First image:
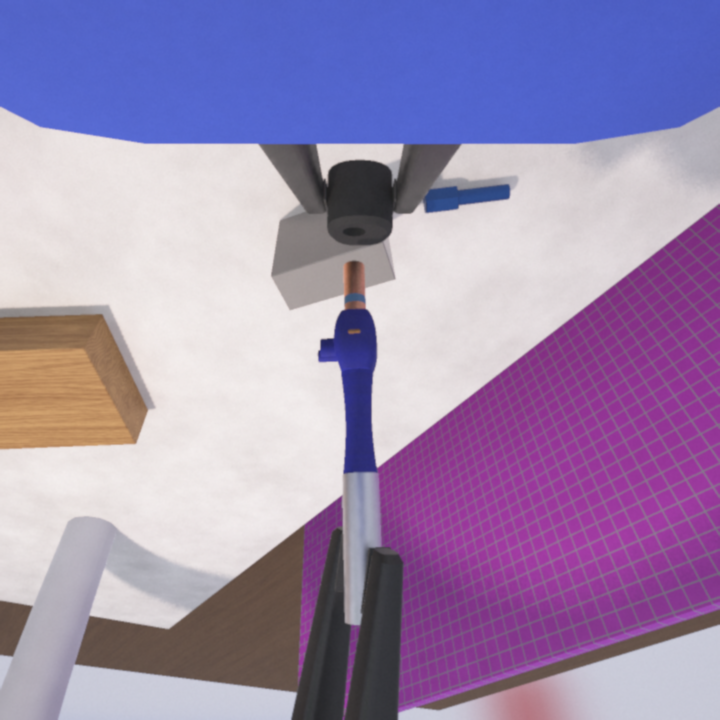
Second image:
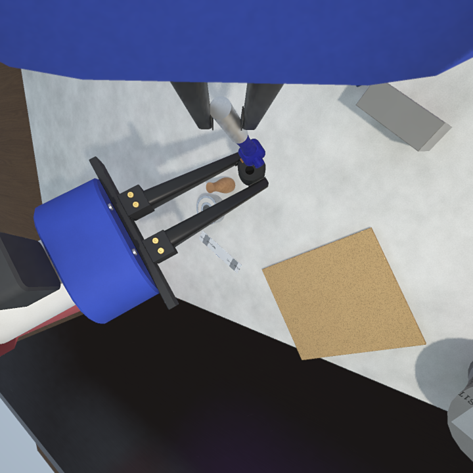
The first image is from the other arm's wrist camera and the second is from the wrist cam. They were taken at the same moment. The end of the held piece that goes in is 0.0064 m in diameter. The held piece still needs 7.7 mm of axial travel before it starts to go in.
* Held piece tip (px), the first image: (353, 265)
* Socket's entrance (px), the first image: (354, 231)
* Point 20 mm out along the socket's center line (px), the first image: (353, 299)
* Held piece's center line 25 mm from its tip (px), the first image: (356, 343)
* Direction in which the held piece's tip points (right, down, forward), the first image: [-0.03, -0.95, 0.32]
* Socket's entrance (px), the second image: (249, 170)
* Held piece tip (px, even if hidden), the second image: (258, 162)
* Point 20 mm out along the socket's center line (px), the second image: (249, 161)
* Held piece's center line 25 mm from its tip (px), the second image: (251, 152)
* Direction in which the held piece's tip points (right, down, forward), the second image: [0.23, 0.01, 0.97]
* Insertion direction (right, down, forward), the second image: [0.05, 0.08, 1.00]
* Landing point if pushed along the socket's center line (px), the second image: (258, 165)
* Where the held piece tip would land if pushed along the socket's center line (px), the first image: (353, 241)

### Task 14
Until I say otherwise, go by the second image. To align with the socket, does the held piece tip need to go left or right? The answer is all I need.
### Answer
Left

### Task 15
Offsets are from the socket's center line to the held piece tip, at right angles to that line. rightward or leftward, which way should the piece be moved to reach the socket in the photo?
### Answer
leftward

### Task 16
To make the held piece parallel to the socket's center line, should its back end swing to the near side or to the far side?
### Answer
Far side

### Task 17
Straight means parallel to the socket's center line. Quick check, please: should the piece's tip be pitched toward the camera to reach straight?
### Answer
Yes

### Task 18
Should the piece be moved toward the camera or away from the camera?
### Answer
toward the camera

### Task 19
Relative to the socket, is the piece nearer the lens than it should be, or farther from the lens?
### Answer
Farther

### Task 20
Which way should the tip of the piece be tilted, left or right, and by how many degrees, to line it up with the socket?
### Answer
Left, 11 degrees

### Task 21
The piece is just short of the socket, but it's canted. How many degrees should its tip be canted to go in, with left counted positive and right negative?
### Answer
+11°

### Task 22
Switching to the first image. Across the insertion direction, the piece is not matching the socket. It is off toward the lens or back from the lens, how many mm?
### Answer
Back from the lens, 7 mm.
